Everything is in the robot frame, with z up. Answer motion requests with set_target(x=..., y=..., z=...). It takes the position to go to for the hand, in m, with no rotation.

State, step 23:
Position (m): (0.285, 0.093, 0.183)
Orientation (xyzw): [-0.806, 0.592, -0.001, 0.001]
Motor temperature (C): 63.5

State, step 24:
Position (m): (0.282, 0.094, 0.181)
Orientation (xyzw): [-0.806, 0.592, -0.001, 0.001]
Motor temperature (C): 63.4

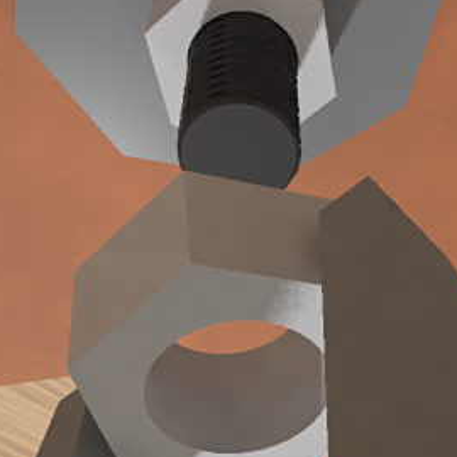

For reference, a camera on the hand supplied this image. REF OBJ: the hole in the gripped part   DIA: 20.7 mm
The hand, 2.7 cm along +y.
set_target(x=0.282, y=0.121, z=0.181)
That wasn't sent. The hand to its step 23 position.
set_target(x=0.285, y=0.093, z=0.183)
